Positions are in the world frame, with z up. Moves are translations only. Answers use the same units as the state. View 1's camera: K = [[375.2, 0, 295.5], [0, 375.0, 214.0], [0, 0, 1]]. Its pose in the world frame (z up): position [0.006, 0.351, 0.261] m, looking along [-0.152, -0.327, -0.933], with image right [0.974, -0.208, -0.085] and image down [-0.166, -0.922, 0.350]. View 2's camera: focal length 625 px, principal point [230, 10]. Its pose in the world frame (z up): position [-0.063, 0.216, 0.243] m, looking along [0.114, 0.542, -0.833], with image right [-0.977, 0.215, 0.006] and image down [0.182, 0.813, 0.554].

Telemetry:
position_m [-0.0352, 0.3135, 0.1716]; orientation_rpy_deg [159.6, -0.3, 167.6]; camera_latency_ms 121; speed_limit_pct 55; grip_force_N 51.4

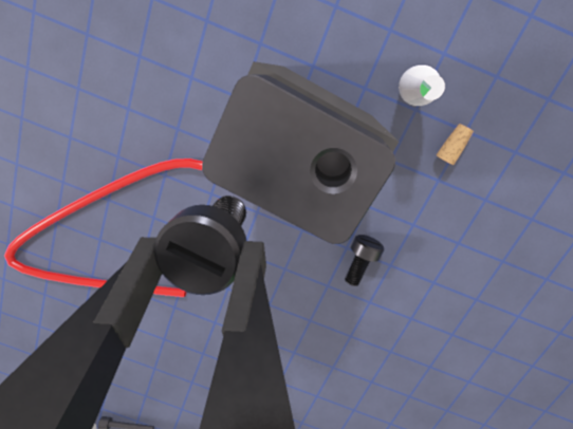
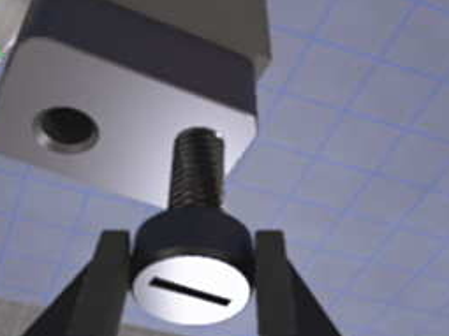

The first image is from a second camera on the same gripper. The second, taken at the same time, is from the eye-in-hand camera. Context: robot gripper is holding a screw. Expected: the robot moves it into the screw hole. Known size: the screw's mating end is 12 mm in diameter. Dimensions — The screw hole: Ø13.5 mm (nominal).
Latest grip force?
51.4 N
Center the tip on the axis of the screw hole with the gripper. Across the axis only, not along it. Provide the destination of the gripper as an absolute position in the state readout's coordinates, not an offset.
[0.0013, 0.3168, 0.1716]
